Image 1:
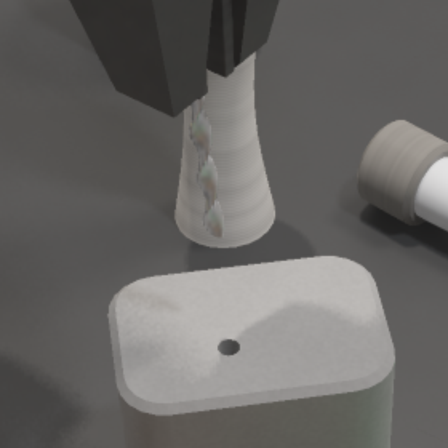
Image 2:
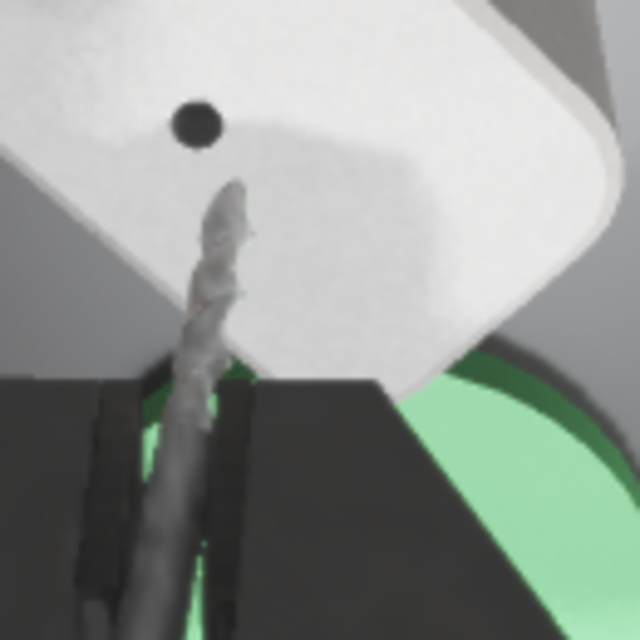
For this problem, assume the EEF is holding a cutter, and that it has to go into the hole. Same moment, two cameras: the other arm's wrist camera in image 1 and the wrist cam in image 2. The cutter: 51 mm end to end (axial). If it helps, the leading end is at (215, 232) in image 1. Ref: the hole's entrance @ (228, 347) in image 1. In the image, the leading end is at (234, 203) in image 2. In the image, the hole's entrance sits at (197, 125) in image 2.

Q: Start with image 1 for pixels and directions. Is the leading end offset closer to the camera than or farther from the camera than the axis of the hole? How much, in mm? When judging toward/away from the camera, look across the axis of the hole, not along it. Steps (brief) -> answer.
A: Image 1: leading end at (215, 232), hole at (228, 347)
Image 2: leading end at (234, 203), hole at (197, 125)
Let g be the gap along the axis, d the offset away from image 1's camera, and s the offset to the right in image 1
s ≈ -0.9 mm
In image 1 it looks 15.7 mm out along the axis: 0.7 g + 0.71 d = 15.7
In image 2 it looks 4.0 mm out along the axis: 0.43 g - 0.66 d + 0.62 s = 4.0
Solving: g = 17.7 mm, d = 4.6 mm
Answer: Farther, 4.6 mm
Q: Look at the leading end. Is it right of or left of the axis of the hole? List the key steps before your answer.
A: Leading end at (215, 232), hole at (228, 347)
Gap along the axis ≈ 17.8 mm
Pushed straight in, it lands at (221, 325)
Its miss has a component of 6.4 px left
Scale that way ≈ 6.94 px/mm
Offset = 6.4 / 6.94 = 0.9 mm
Answer: Left
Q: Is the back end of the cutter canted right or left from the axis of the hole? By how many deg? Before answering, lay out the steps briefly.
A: Leading end at (215, 232)
20 mm back along its center line: (197, 113)
If it were straight, that would be at (207, 112)
The difference has a component of 9.9 px left
At about 7.92 px/mm, that's 9.9 / 7.92 = 1.2 mm
Its back end leans asin(1.2 / 20) = 3° that way, so its leading end points right
Answer: Left, 3°
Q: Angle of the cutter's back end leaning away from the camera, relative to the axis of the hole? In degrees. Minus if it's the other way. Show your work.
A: Leading end at (215, 232)
20 mm back along its center line: (197, 113)
If it were straight, that would be at (207, 112)
The difference has a component of 0.6 px closer to the camera
At about 4.91 px/mm, that's 0.6 / 4.91 = 0.1 mm
Its back end leans asin(0.1 / 20) = 0° that way
Answer: 0
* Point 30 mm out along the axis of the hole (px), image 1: (219, 183)
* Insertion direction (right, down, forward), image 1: [0.02, 0.64, 0.77]
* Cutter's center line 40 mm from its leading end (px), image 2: (160, 581)
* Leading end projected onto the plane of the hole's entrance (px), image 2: (244, 69)
